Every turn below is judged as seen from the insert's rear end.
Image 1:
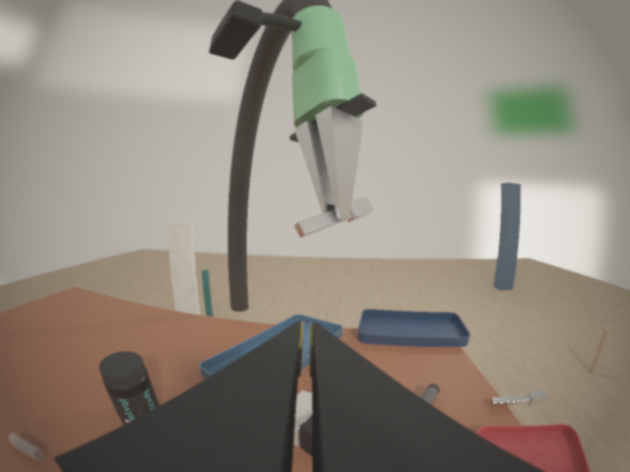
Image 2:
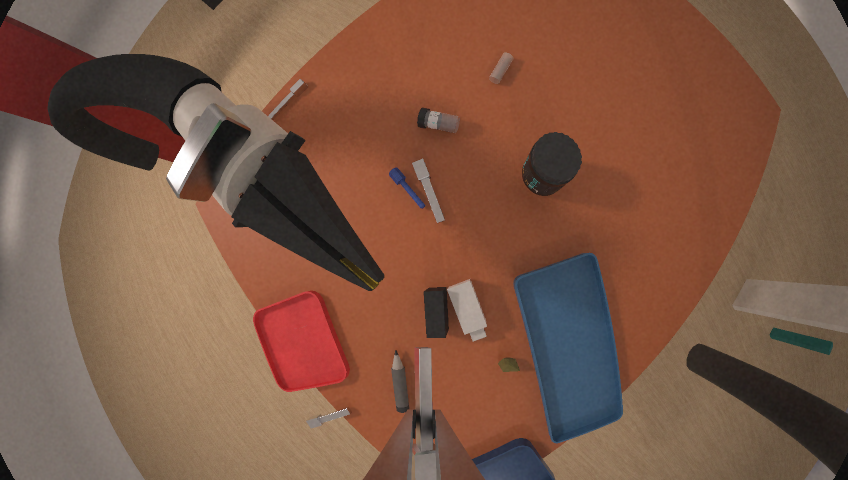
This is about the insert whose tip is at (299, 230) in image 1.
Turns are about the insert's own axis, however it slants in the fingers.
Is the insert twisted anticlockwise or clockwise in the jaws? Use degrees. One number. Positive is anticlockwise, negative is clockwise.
-16
